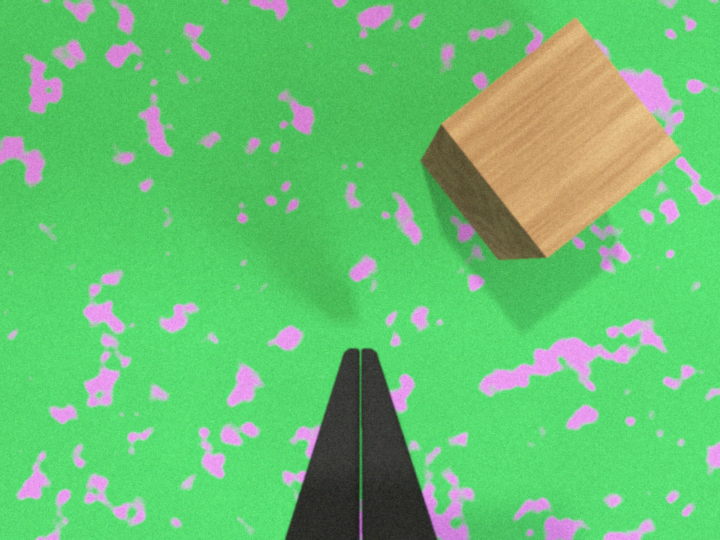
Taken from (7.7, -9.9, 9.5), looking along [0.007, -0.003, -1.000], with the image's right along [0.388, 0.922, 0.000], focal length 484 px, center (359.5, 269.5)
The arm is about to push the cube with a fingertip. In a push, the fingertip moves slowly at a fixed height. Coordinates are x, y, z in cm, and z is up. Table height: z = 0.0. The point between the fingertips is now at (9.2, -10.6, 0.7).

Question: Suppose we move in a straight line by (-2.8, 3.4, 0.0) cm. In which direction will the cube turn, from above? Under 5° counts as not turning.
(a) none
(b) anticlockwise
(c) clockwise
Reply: c

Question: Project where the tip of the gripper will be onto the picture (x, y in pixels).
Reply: (473, 142)

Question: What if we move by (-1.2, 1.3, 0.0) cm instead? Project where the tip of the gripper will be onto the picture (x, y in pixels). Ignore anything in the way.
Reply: (401, 267)

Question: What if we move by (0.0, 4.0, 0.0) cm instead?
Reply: (562, 269)
